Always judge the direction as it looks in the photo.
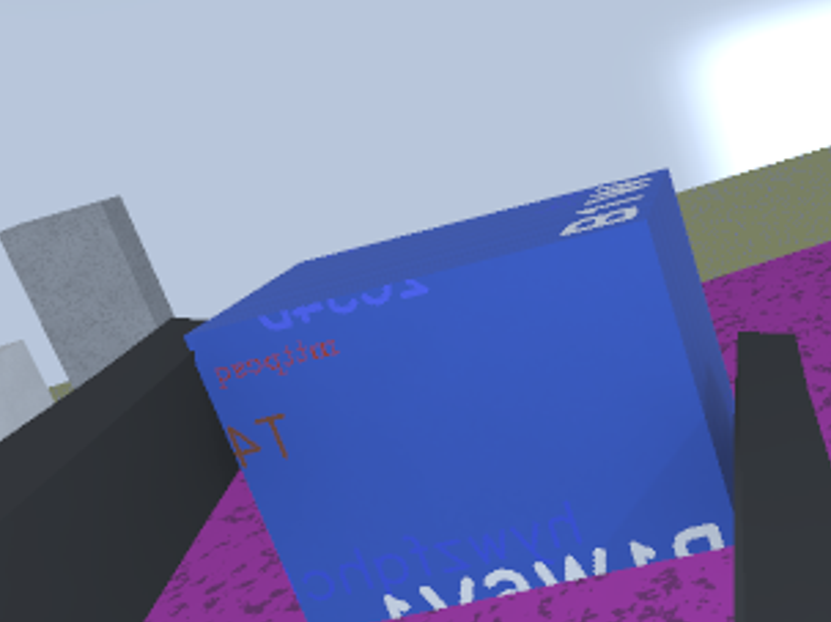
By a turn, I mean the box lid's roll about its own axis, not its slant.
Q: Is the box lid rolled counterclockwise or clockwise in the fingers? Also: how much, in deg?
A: Counterclockwise, 16.3°
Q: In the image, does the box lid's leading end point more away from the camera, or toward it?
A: Away
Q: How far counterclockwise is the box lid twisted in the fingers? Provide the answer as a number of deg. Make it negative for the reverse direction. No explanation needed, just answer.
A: +16.3
